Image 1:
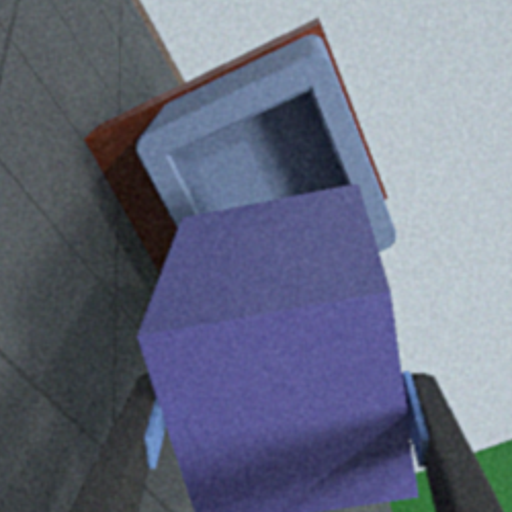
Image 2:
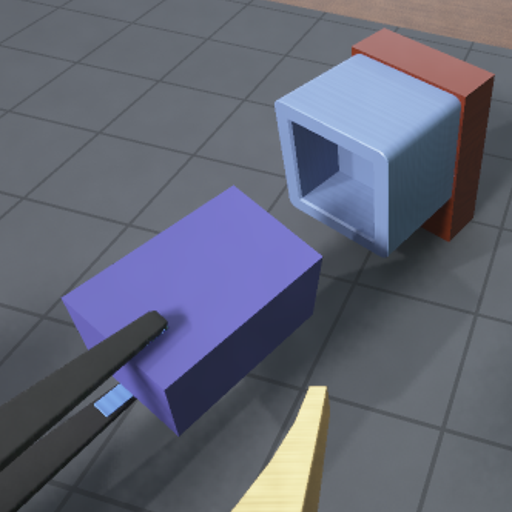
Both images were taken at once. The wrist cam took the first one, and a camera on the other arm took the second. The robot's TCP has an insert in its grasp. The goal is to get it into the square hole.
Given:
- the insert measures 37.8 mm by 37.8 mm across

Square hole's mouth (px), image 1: (270, 194)
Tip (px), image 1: (286, 282)
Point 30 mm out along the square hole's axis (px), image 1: (268, 231)
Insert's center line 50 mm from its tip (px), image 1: (286, 397)
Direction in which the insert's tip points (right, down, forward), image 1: [0.00, -0.50, 0.87]
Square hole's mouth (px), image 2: (332, 183)
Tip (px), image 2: (275, 253)
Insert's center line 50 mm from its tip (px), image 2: (147, 354)
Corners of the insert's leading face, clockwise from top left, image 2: (233, 185), (322, 256), (312, 314), (236, 251)
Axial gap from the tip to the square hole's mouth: 39.3 mm
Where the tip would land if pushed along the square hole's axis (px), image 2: (352, 193)
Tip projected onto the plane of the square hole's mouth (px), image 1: (286, 226)
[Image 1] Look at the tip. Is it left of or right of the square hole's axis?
Right
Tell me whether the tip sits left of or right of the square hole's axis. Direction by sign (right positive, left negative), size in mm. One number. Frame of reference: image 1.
+4.6
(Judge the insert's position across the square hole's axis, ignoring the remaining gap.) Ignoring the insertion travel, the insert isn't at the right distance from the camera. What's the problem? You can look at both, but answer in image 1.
It's too far from the camera.
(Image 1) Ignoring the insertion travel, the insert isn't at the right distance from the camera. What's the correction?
Bring it closer to the camera.
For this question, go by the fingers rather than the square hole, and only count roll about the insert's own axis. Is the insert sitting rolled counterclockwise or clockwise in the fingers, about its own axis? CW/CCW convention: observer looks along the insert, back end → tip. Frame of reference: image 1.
Counterclockwise
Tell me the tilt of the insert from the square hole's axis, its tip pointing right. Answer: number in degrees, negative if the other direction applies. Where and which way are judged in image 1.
0
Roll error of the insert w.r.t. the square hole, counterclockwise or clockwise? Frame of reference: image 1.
Clockwise
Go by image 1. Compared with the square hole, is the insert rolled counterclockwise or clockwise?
Clockwise
